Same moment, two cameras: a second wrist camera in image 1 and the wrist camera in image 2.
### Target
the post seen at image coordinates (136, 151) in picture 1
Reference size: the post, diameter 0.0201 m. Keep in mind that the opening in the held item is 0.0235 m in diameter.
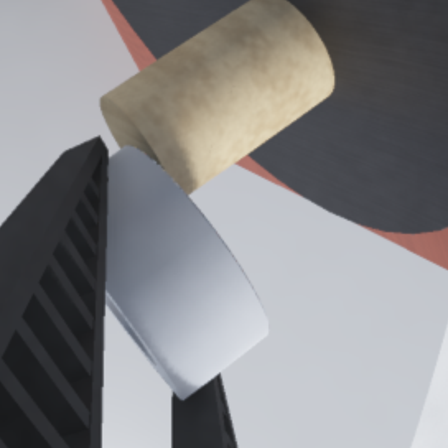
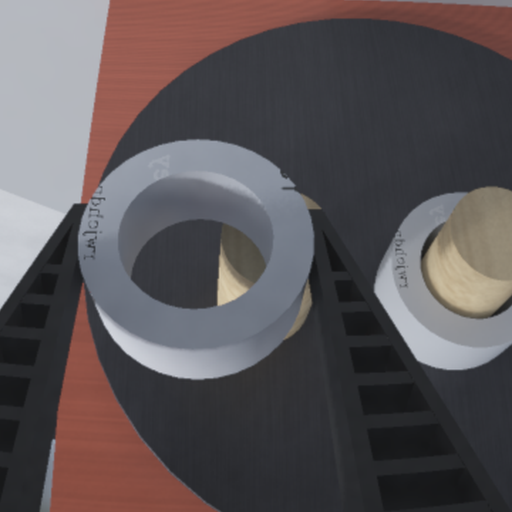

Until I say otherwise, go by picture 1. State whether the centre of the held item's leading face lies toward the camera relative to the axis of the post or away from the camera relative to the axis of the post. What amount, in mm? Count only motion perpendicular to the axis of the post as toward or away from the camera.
Toward, 2 mm

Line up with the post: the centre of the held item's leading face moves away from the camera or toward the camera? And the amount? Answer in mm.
Away, 2 mm

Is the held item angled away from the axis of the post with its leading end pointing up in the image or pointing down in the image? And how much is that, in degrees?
Up, 1°

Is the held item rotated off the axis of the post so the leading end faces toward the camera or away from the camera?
Toward

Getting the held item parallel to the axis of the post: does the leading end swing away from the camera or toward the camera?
Away
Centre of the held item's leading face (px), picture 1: (195, 241)
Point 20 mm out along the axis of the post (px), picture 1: (28, 225)
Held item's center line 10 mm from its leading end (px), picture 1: (142, 280)
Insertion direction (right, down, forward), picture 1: [0.81, -0.56, 0.16]
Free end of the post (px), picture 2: (277, 236)
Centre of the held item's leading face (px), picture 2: (199, 279)
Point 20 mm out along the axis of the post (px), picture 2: (290, 178)
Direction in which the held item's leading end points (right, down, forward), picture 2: [0.02, 0.63, 0.78]
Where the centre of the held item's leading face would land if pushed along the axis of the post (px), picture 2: (199, 281)
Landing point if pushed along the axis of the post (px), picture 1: (199, 237)
